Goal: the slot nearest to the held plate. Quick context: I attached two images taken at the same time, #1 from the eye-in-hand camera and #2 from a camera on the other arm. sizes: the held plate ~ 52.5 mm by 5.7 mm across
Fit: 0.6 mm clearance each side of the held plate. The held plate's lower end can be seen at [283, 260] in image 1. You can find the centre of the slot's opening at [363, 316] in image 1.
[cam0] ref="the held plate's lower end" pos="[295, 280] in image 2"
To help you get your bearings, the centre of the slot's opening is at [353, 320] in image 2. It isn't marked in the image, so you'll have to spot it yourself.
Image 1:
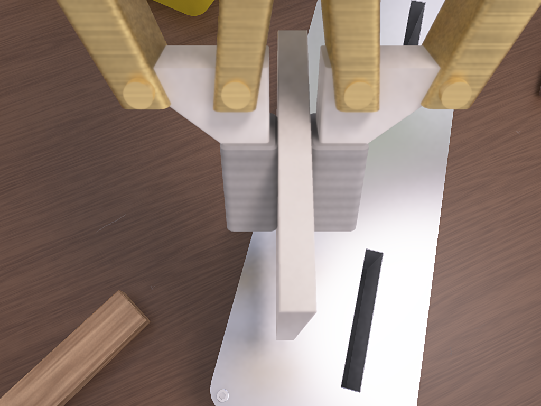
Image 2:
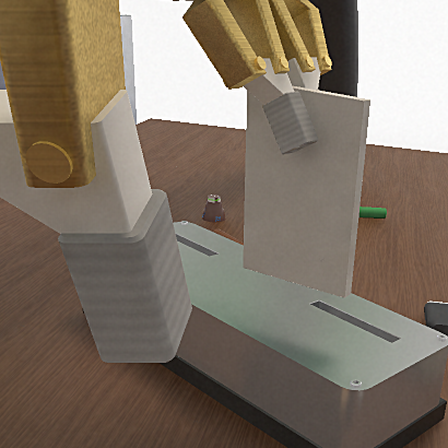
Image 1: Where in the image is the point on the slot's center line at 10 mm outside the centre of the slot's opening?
[368, 313]

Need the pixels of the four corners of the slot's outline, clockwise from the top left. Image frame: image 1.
[366, 249], [383, 253], [359, 391], [341, 386]

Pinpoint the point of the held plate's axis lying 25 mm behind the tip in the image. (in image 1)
[285, 241]

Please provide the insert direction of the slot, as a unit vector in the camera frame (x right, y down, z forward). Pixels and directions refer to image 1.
[0.00, 0.35, 0.94]

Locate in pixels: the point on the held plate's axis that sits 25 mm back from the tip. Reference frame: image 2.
[298, 227]

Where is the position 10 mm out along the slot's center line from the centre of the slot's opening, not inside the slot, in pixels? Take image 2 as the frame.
[355, 302]

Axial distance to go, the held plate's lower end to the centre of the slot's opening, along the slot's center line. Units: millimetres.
27.1 mm

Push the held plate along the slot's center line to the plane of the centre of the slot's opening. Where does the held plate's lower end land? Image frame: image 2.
[292, 334]

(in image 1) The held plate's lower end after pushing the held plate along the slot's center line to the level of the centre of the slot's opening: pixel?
[282, 275]

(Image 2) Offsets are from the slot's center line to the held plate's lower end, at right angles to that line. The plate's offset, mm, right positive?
-28.6 mm

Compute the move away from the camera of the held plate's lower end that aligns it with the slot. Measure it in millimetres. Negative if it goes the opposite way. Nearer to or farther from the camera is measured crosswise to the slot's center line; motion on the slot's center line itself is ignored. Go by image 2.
20.6

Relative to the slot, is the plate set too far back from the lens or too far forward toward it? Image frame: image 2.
Too far forward toward the lens, 20.6 mm.

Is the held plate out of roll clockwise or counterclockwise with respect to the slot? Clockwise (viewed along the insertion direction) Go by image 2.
counterclockwise
